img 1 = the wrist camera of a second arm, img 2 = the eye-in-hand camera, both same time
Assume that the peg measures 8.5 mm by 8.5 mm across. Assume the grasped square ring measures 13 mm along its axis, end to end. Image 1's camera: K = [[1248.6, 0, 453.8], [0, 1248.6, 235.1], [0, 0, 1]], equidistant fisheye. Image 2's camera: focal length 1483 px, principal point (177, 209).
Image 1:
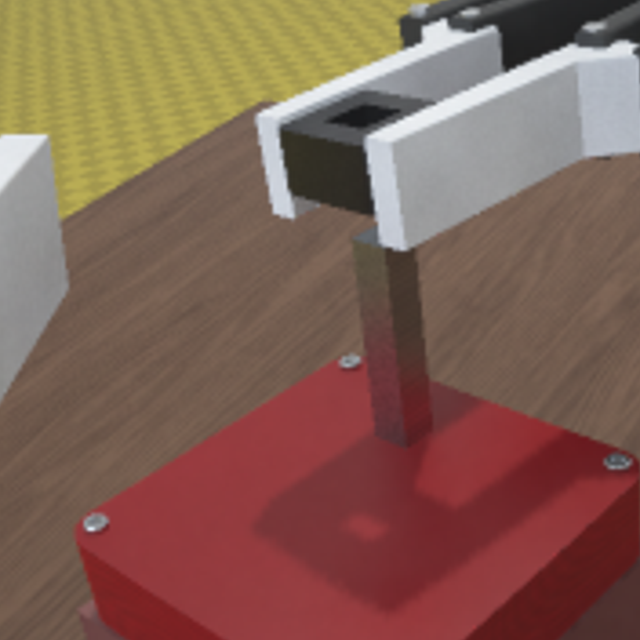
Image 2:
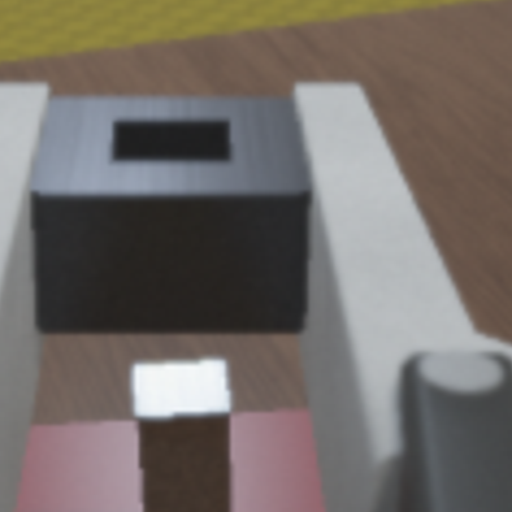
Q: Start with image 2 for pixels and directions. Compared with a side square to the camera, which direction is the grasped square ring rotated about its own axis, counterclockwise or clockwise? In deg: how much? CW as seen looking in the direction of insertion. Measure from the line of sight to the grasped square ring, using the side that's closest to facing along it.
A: 0°
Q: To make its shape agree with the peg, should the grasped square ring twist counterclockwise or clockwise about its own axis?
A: counterclockwise
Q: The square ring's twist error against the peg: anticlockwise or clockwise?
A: The twist error is clockwise.
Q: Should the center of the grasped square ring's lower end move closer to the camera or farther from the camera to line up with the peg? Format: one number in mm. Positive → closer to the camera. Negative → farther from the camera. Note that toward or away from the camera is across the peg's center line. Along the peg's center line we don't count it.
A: 1.3
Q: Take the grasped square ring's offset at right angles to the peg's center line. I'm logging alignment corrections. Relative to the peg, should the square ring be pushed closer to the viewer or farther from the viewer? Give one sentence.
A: It should be pushed closer to the viewer.
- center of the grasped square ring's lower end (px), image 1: (373, 183)
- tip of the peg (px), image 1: (382, 235)
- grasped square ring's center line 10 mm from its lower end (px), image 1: (365, 132)
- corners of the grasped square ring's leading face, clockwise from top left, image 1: (286, 195), (374, 153), (461, 172), (372, 218)
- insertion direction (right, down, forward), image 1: [0.07, 0.90, 0.42]
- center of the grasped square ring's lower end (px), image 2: (171, 276)
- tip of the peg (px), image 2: (180, 388)
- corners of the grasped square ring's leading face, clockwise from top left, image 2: (55, 224), (288, 224), (307, 336), (34, 336)
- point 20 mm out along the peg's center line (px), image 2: (171, 193)
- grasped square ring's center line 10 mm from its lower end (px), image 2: (171, 174)
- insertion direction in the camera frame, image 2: [0.04, 0.91, 0.42]
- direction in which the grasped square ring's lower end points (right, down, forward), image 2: [0.00, 0.92, 0.40]
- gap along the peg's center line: 11.1 mm
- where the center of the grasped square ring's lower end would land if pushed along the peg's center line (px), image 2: (176, 380)
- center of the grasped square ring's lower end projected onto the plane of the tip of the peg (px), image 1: (379, 238)
